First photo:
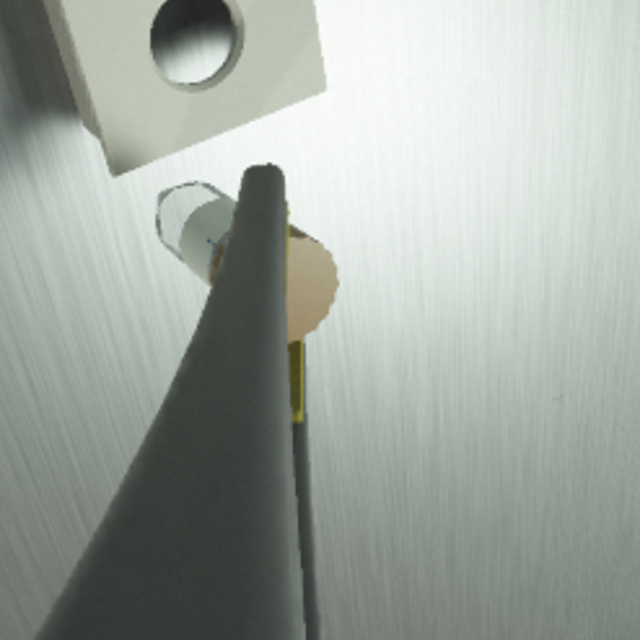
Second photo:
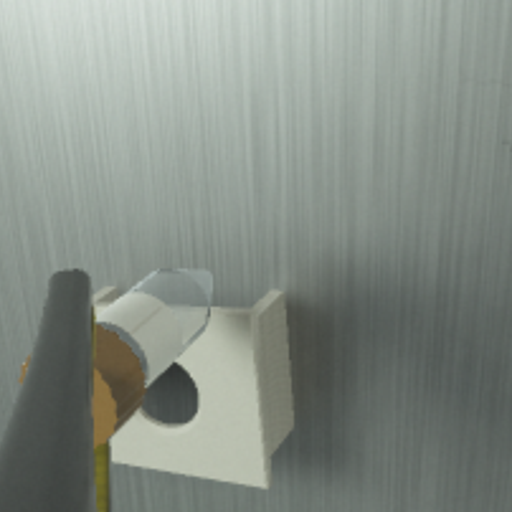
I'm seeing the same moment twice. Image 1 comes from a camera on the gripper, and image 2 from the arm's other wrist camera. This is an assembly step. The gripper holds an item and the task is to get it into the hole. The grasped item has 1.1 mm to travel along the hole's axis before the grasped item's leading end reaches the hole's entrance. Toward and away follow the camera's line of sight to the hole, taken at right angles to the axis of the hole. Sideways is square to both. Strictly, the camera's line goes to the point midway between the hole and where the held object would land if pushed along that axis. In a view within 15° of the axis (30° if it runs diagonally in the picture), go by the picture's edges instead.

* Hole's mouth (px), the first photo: (196, 38)
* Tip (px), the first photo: (165, 198)
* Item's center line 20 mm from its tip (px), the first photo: (210, 232)
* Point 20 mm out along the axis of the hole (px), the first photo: (248, 61)
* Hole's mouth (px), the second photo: (159, 394)
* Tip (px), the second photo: (204, 278)
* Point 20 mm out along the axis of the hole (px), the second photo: (110, 440)
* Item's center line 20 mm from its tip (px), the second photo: (152, 324)
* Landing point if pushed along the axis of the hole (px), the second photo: (207, 276)
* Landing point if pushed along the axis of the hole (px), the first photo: (163, 196)

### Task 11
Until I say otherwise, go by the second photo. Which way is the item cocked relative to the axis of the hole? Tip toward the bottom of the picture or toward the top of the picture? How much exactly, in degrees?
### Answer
1.3 deg up

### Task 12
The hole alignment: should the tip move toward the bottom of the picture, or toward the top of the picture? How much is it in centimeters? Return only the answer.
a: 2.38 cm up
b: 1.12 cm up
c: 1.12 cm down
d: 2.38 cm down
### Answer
c

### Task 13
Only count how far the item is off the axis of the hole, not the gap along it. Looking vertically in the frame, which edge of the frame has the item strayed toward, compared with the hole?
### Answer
The top edge

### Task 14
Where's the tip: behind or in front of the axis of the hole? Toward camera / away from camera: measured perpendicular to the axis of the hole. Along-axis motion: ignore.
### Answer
In front

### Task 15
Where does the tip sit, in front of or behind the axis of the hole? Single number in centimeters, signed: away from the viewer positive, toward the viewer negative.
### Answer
-2.74

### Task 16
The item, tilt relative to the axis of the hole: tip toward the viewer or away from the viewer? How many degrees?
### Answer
1.6 deg toward

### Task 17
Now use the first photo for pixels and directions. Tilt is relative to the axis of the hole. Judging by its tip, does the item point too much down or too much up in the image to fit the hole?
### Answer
down

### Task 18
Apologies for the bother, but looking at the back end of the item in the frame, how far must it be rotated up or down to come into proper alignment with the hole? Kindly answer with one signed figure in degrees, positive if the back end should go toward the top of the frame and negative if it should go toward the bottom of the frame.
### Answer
-2.0°
